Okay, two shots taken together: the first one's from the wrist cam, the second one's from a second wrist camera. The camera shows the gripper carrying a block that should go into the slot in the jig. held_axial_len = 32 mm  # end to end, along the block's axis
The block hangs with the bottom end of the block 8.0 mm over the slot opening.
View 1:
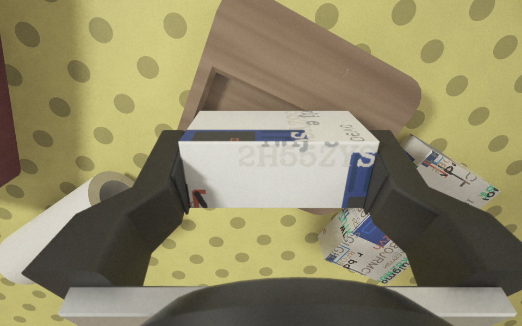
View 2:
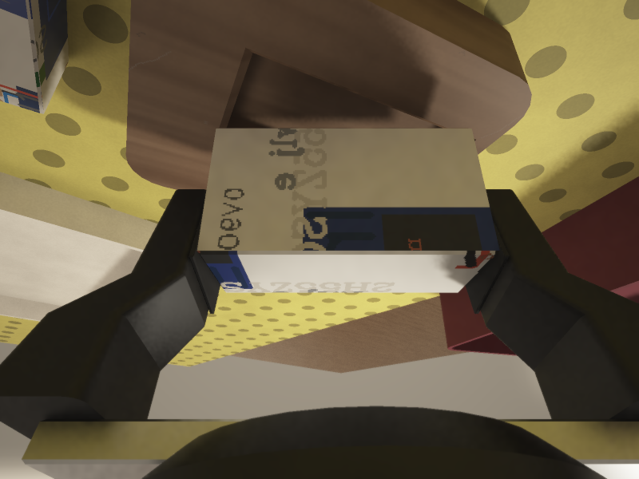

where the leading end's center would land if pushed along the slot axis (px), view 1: (272, 131)
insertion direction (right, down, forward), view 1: [-0.01, -0.50, 0.87]

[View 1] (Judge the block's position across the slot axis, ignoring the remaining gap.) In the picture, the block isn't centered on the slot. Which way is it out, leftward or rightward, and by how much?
Rightward, 2 mm

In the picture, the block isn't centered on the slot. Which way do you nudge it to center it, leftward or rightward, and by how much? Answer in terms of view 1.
Leftward, 2 mm
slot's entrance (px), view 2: (346, 138)
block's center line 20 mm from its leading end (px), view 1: (275, 160)
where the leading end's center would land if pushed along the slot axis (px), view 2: (340, 136)
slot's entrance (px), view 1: (268, 129)
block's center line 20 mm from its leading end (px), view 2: (343, 228)
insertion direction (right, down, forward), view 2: [0.01, -0.88, 0.47]
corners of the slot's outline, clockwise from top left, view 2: (252, 58), (465, 142), (408, 190), (225, 134)
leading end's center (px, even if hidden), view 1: (273, 138)
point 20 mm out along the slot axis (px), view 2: (348, 200)
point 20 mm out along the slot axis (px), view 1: (270, 149)

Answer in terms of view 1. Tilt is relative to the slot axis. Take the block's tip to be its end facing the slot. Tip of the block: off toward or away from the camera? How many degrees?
Away, 2°

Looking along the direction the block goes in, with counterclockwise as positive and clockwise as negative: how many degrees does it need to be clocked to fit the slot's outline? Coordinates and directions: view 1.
-25°

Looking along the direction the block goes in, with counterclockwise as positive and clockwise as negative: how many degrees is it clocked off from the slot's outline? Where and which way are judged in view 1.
25°
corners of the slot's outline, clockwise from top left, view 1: (215, 73), (341, 131), (311, 175), (195, 127)
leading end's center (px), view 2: (341, 159)

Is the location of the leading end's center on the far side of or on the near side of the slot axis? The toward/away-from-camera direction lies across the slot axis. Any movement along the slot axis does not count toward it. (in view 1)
far side

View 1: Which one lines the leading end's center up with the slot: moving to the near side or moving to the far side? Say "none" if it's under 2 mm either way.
none

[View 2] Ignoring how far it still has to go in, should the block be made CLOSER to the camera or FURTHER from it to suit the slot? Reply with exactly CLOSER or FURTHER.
FURTHER
